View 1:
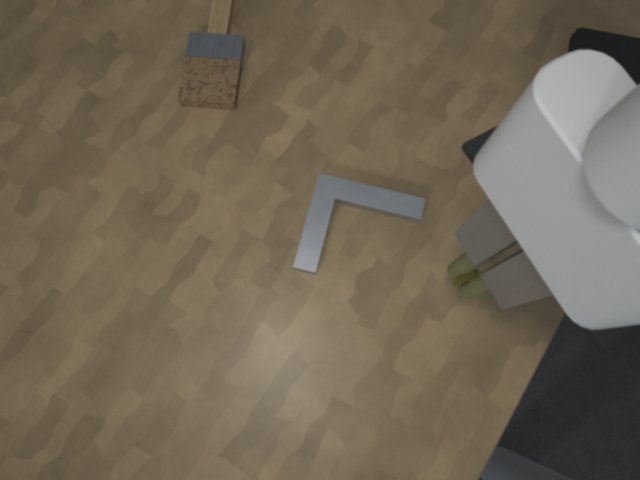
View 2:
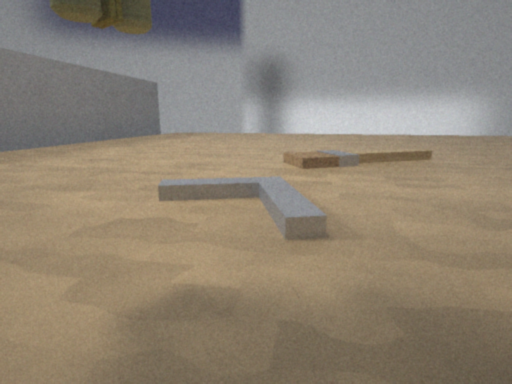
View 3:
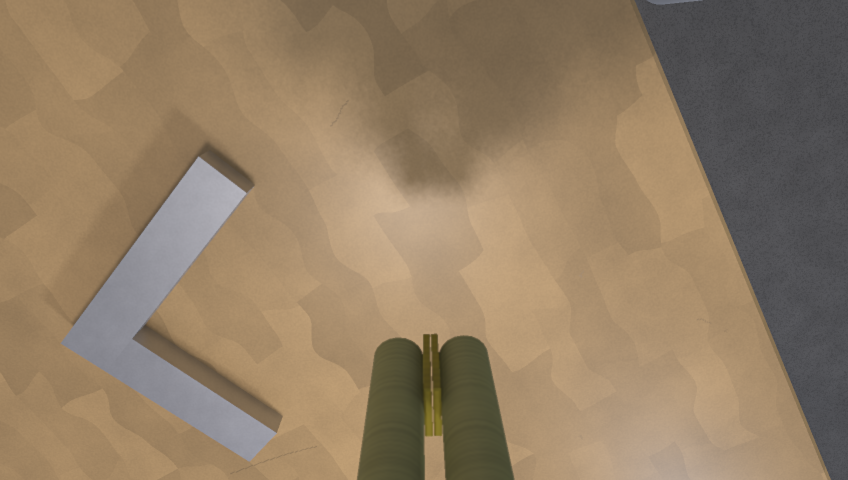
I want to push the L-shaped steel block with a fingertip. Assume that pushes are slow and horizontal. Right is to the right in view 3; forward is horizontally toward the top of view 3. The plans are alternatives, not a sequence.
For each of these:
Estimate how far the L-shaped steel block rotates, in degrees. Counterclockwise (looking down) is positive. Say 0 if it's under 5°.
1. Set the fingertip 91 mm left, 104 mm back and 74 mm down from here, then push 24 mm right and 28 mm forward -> 20
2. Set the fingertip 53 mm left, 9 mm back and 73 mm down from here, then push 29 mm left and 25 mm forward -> 19
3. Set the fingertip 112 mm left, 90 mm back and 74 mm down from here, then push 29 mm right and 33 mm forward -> 23
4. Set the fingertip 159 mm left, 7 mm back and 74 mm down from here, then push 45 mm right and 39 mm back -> 26
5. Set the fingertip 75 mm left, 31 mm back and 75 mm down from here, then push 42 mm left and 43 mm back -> -15
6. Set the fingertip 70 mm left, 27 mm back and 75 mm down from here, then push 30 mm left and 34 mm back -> -10
